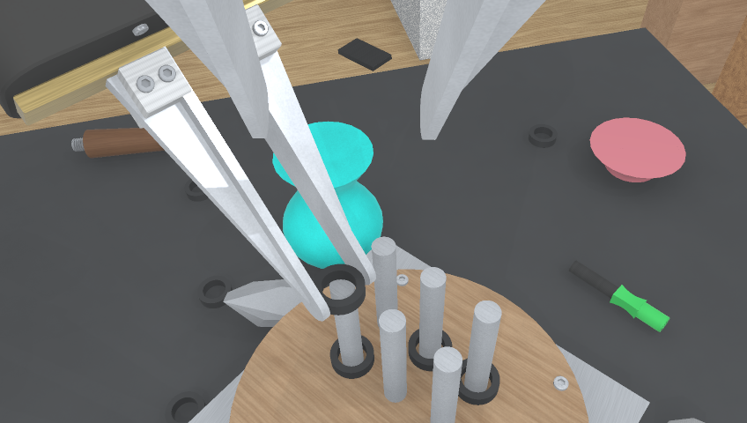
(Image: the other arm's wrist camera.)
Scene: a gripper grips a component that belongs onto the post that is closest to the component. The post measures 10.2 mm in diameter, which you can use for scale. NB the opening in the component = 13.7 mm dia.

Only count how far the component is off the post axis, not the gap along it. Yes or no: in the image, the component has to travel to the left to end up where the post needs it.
No
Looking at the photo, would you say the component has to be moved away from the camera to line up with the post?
Yes
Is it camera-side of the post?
Yes.
